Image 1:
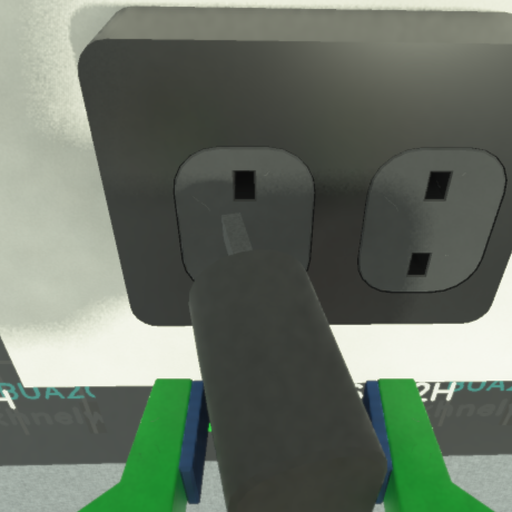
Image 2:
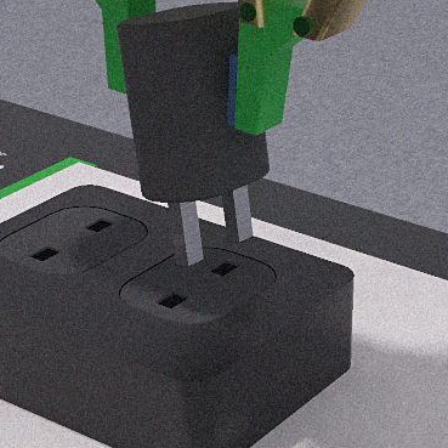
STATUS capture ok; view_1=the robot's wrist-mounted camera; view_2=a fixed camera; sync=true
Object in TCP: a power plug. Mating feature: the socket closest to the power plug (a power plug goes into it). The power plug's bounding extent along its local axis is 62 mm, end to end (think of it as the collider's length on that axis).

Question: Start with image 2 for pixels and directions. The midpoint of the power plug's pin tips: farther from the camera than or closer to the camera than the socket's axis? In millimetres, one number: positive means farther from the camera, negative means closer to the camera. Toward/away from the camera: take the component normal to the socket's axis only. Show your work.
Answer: Image 2: tip at x=216, y=251, socket at x=198, y=283
Image 1: tip at x=234, y=263, socket at x=245, y=228
Let g be the gap along the axis, d the offset away from image 2's camera, and s the offset to the right in image 2
s ≈ 4.7 mm
In image 2 it looks 8.3 mm out along the axis: 0.88 g + 0.47 d = 8.3
In image 1 it looks -2.5 mm across the axis (right is positive): 0.66 d - 0.76 s = -2.5
Solving: g = 8.6 mm, d = 1.6 mm
So: 1.6
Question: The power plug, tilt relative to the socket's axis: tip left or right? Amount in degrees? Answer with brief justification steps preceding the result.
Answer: Tip at x=216, y=251
50 mm back along its center line: x=190, y=60
If it were straight, that would be at x=212, y=69
The difference has a component of 22.1 px left
At about 4.05 px/mm, that's 22.1 / 4.05 = 5.5 mm
Its rear end leans asin(5.5 / 50) = 6° that way, so its tip points right
So: 6° right
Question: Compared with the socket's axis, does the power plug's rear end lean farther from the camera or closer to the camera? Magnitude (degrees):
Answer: 12° farther
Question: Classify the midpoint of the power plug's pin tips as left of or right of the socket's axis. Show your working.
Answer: Tip at x=216, y=251, socket at x=198, y=283
Gap along the axis ≈ 8.6 mm
Pushed straight in, it lands at x=216, y=280
Its miss has a component of 17.8 px right
Scale that way ≈ 3.79 px/mm
Offset = 17.8 / 3.79 = 4.7 mm
So: right
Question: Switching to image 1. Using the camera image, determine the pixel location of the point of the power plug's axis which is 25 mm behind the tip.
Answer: x=257, y=342
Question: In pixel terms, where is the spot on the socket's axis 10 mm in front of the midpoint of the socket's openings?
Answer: x=245, y=251
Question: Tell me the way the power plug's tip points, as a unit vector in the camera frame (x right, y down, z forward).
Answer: [-0.25, -0.72, 0.65]
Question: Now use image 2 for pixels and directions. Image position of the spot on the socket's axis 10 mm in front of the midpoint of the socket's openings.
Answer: x=198, y=249
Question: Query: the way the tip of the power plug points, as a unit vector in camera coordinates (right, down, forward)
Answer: [0.10, 0.94, 0.33]
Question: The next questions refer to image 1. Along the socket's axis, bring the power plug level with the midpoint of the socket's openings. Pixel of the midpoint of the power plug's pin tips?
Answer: x=235, y=242
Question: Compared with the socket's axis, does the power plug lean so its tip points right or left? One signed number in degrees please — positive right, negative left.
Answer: -13
